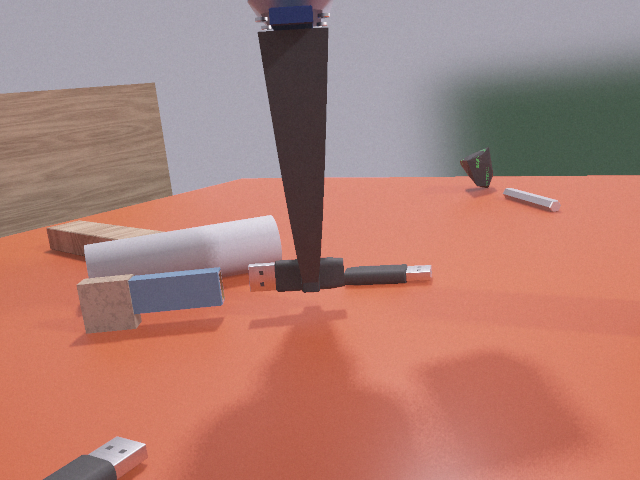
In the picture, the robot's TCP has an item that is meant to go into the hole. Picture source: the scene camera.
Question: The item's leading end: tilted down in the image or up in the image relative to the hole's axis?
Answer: up

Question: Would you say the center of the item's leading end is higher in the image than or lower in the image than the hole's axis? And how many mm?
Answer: higher, 2.4 mm

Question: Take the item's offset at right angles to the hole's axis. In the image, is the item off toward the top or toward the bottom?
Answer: Top

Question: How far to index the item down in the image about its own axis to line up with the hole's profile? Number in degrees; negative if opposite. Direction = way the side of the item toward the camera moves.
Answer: 0

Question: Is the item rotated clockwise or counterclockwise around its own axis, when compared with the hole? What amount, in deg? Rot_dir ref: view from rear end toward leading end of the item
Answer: 0°

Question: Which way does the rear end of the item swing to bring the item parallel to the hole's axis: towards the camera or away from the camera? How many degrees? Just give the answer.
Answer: towards, 2°

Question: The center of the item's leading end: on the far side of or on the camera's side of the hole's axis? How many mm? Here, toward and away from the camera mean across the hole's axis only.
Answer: Hard to tell from this view: somewhere between 12.0 mm to the camera's side and 1.0 mm to the camera's side. A closer look or another angle would help.
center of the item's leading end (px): (249, 278)
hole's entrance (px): (221, 286)
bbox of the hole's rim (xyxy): [218, 271, 224, 301]
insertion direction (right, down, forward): [-0.99, 0.10, 0.03]
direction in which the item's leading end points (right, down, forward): [-1.00, 0.06, 0.00]
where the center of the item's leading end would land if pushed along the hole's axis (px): (219, 281)
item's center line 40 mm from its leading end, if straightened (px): (337, 269)
